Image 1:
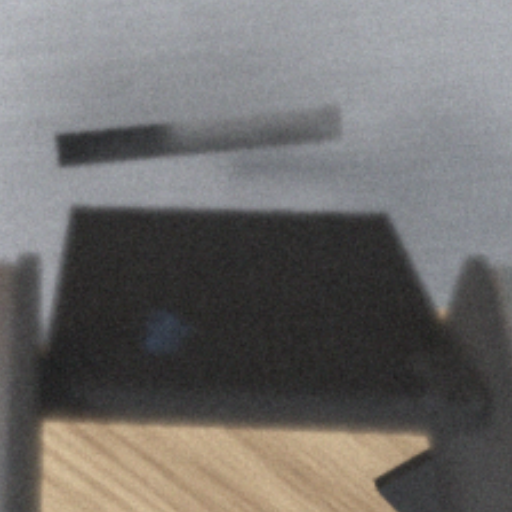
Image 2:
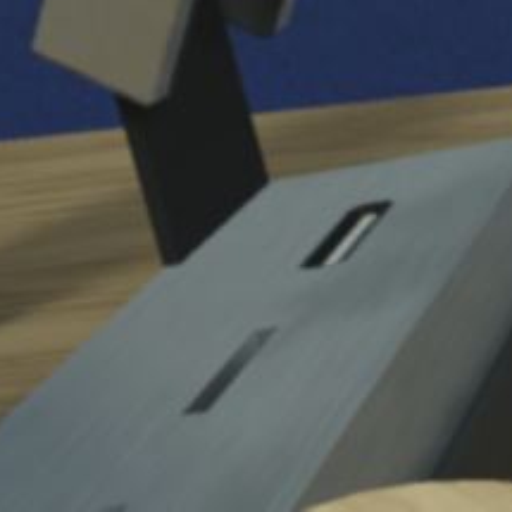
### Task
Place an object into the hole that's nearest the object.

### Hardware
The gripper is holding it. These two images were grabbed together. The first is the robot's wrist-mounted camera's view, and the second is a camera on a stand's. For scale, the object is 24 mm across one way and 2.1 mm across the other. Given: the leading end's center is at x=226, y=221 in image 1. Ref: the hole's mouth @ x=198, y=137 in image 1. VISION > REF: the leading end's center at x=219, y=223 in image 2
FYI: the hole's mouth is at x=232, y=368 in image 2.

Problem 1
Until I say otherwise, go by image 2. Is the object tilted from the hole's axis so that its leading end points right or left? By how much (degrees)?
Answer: Right, 1°

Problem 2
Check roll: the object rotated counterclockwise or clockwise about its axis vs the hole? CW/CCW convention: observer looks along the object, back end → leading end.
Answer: Clockwise

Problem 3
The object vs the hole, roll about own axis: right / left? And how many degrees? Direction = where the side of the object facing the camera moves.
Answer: Left, 6°

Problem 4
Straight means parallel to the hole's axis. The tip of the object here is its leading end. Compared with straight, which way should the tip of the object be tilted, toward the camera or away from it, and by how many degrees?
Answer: Toward the camera, 3°
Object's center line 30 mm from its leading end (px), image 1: x=254, y=396
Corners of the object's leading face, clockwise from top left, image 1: x=71, y=204, x=386, y=211, x=385, y=238, x=71, y=230
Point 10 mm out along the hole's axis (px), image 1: x=207, y=168
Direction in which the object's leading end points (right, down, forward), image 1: [0.09, -0.26, 0.96]
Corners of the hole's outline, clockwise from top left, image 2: x=254, y=330, x=279, y=326, x=207, y=411, x=180, y=415
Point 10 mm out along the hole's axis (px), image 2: x=209, y=281
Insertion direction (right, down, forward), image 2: [0.25, 0.97, 0.04]
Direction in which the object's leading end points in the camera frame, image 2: [0.26, 0.96, 0.09]
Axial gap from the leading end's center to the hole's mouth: 15.9 mm
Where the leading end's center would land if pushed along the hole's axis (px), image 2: x=255, y=363
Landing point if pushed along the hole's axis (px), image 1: x=208, y=164
